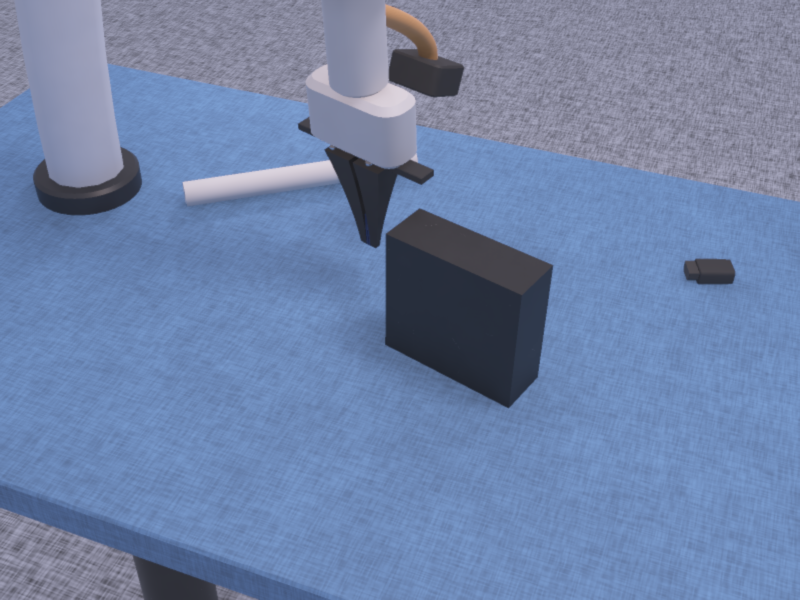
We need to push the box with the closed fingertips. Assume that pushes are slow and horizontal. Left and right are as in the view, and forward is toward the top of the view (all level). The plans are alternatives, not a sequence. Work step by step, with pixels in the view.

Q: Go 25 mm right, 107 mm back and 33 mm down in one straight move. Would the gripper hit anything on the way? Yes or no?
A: Path of the gripper's tip: (370, 244) to (402, 370)
Height above the table: 27 mm to -6 mm
After 45 mm, the body of the gripper hits the box at (403, 220).
Answer: Yes

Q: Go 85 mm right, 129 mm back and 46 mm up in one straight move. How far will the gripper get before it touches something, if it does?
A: Path of the gripper's tip: (370, 244) to (497, 304)
Height above the table: 27 mm to 74 mm
After 48 mm, a finger hits the box at (419, 208).
Answer: About 48 mm

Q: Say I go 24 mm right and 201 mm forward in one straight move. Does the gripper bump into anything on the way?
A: Path of the gripper's tip: (370, 244) to (400, 117)
Height above the table: 27 mm to 27 mm
Nothing is in the way.
Answer: No

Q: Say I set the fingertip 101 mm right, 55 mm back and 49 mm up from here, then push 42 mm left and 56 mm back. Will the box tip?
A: Center of mass: (463, 307)
Path: (512, 235) to (456, 283)
The push is 77 mm up, and the edge of the base is 19 mm past the center of mass.
Tipping takes table friction over about 0.2, and most tables have more.
Answer: Yes

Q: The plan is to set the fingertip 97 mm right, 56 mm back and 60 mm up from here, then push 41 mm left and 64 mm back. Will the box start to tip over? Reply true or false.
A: Center of mass: (463, 307)
Path: (507, 222) to (452, 279)
The push is 88 mm up, and the edge of the base is 19 mm past the center of mass.
Tipping takes table friction over about 0.2, and most tables have more.
Answer: true

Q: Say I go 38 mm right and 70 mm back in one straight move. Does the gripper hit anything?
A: Path of the gripper's tip: (370, 244) to (420, 302)
Height above the table: 27 mm to 27 mm
After 44 mm, a finger hits the box at (420, 208).
Answer: Yes
